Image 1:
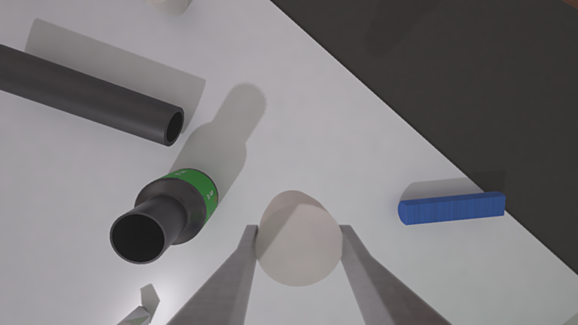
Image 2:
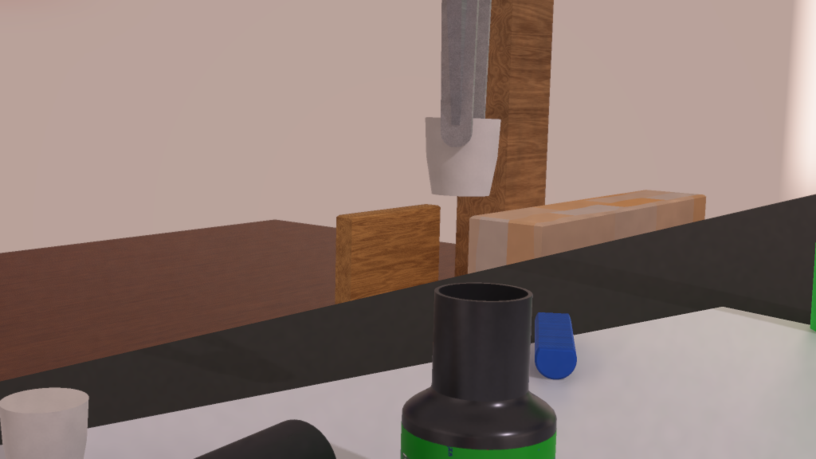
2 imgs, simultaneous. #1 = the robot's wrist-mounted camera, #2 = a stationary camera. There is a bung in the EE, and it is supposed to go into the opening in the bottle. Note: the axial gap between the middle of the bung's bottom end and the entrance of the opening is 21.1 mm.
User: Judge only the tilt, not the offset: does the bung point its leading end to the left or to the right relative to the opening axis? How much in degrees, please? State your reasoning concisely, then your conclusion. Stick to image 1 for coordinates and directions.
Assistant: Leading end at (291, 214)
20 mm back along its center line: (296, 234)
If it were straight, that would be at (294, 234)
The difference has a component of 2.3 px to the right
At about 2.8 px/mm, that's 2.3 / 2.8 = 0.8 mm
Its rear end leans asin(0.8 / 20) = 2° that way, so its leading end points to the left
Final answer: left, 2°
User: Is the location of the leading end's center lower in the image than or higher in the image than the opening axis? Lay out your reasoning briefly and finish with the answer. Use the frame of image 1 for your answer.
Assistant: Leading end at (291, 214), opening at (138, 238)
Gap along the axis ≈ 21.1 mm
Pushed straight in, it lands at (289, 199)
Its miss has a component of 37.8 px toward the top of the picture
Scale that way ≈ 1.81 px/mm
Offset = 37.8 / 1.81 = 20.9 mm
Final answer: higher
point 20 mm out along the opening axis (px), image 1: (113, 259)
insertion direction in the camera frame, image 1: [-0.02, -0.17, 0.98]
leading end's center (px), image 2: (460, 194)
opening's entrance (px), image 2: (483, 291)
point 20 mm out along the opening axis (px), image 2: (485, 226)
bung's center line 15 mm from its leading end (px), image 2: (461, 154)
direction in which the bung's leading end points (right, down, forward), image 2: [-0.03, 1.00, 0.09]
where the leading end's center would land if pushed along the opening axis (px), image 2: (458, 249)
